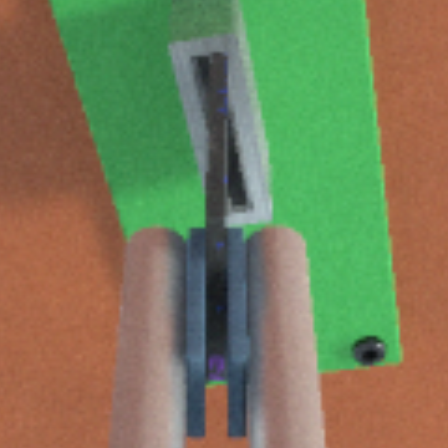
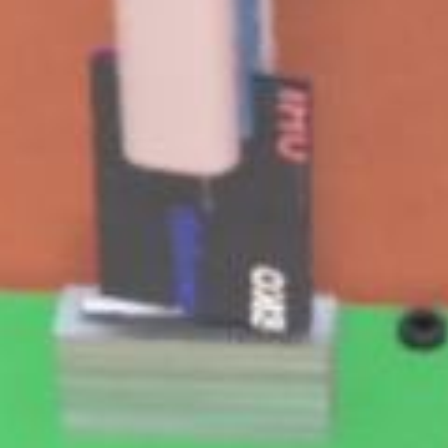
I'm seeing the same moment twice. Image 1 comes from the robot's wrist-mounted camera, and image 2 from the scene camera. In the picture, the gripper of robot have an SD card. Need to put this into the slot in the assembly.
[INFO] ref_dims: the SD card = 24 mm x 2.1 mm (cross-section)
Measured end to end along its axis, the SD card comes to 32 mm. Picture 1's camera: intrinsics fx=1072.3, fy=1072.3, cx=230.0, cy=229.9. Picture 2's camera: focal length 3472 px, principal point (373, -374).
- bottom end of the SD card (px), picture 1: (219, 133)
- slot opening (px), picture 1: (224, 138)
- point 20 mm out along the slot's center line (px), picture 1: (224, 239)
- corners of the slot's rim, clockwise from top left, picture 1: (196, 60), (216, 57), (248, 207), (230, 210)
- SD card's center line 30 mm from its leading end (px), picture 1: (215, 293)
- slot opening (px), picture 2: (195, 315)
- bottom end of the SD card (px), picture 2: (205, 311)
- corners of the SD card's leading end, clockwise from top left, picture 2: (104, 288), (313, 323), (307, 334), (98, 299)
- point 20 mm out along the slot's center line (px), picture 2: (187, 167)
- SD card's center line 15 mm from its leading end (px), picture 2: (202, 199)
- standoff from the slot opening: 0 mm
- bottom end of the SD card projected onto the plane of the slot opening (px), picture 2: (205, 313)
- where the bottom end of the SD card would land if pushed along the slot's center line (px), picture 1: (219, 131)

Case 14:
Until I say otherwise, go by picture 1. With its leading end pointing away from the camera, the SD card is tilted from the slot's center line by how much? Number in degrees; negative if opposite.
1

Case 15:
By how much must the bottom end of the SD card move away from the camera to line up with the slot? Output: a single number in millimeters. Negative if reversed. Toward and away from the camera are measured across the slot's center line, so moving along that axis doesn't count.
1

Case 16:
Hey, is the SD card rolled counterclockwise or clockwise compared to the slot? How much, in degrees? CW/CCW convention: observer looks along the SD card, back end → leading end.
clockwise, 10 degrees

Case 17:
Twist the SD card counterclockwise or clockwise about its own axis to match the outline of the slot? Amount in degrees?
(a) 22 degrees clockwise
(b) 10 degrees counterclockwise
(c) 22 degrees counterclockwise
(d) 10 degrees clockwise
b

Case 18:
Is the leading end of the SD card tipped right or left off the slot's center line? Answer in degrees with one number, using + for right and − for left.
1
